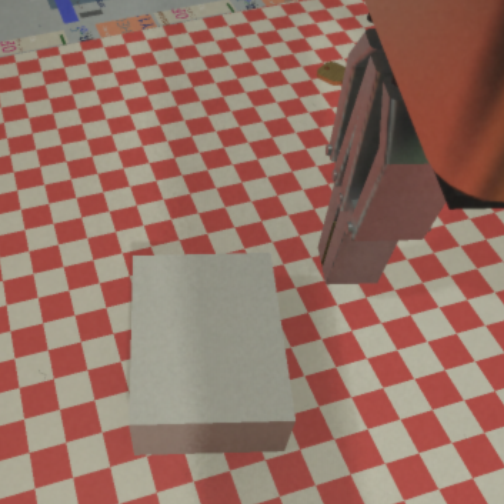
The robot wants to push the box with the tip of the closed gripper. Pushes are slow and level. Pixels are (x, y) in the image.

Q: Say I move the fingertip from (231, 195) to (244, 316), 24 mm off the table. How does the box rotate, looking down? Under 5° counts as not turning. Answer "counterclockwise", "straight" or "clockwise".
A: clockwise
